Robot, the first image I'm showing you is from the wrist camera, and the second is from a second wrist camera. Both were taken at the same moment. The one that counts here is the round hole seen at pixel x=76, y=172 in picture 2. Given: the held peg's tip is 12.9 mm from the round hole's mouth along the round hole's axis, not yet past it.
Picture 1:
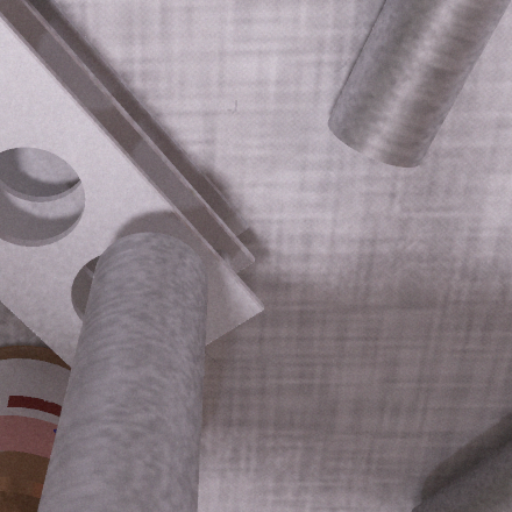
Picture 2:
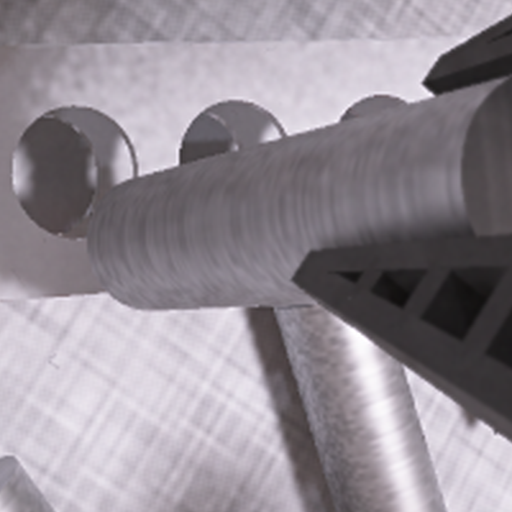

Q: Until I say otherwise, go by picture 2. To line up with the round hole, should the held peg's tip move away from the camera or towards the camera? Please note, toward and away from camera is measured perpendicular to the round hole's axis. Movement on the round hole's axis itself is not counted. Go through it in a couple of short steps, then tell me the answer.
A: Picture 2: tip at (149, 243), round hole at (76, 172)
Picture 1: tip at (150, 281), round hole at (124, 296)
Let g be the gap along the axis, d the offset away from picture 2's camera, and s the offset downward in picture 2
s ≈ 11.4 mm
In picture 2 it looks 9.6 mm out along the axis: 0.33 g + 0.94 d - 0.08 s = 9.6
In picture 1 it looks -2.8 mm out along the axis: 0.57 g - 0.63 d - 0.52 s = -2.8
Solving: g = 12.9 mm, d = 6.7 mm
Answer: towards

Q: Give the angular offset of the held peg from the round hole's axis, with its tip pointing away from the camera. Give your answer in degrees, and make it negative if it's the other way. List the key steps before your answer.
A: Tip at (149, 243)
50 mm back along its center line: (329, 215)
If it were straight, that would be at (312, 248)
The difference has a component of 18.8 px away from the camera
At about 7.62 px/mm, that's 18.8 / 7.62 = 2.5 mm
Its tail end leans asin(2.5 / 50) = 3° that way, so its tip points towards the camera
Answer: -3

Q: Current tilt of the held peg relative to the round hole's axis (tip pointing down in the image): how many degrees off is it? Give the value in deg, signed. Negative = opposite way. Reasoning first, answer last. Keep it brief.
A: Tip at (149, 243)
50 mm back along its center line: (329, 215)
If it were straight, that would be at (312, 248)
The difference has a component of 31.5 px up in the image
At about 8.65 px/mm, that's 31.5 / 8.65 = 3.6 mm
Its tail end leans asin(3.6 / 50) = 4° that way, so its tip points down in the image
Answer: 4
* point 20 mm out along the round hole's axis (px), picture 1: (122, 360)
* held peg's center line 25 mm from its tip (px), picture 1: (138, 371)
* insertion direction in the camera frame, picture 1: [0.04, -0.51, 0.86]
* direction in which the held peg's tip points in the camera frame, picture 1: [0.13, -0.52, 0.85]
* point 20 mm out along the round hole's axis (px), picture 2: (121, 166)
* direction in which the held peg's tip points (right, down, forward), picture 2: [-0.39, 0.11, 0.91]
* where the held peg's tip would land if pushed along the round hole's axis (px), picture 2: (118, 242)
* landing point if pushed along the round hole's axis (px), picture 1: (150, 243)
